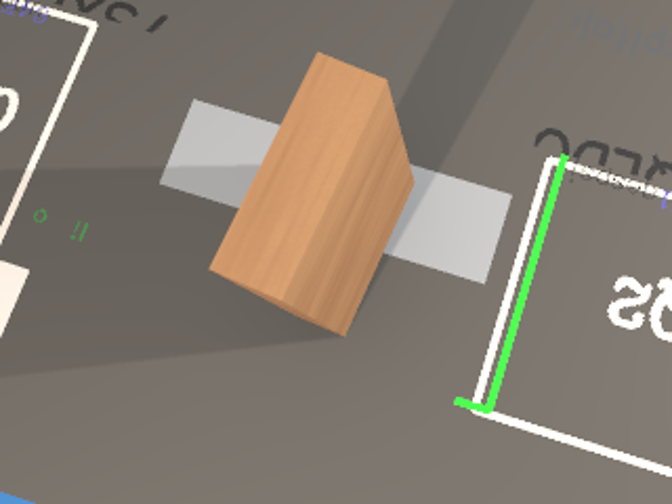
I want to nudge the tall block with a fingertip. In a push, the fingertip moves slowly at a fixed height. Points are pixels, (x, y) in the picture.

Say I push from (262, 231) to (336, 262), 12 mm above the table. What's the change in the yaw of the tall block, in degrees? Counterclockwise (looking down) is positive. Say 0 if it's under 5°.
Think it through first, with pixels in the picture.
In the picture, it goes mostly right.
The center of mass is at (333, 217). Projected to the push's height, it's at (350, 240).
The push's line passes below the center of mass.
Pushing right, below the center of mass, turns it counterclockwise.
Answer: 25
